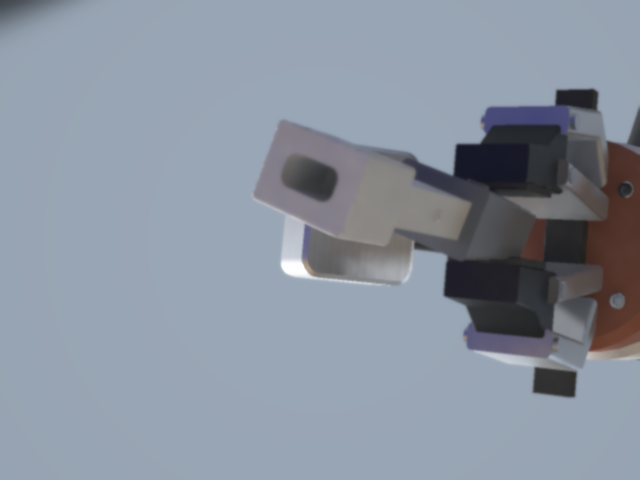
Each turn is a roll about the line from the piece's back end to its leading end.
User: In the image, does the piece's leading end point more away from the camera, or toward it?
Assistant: Toward
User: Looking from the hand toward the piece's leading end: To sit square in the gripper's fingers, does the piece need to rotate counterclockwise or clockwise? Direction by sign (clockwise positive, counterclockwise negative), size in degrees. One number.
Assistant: +19
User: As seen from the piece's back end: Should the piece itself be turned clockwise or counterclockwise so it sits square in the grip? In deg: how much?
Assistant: Clockwise, 19°
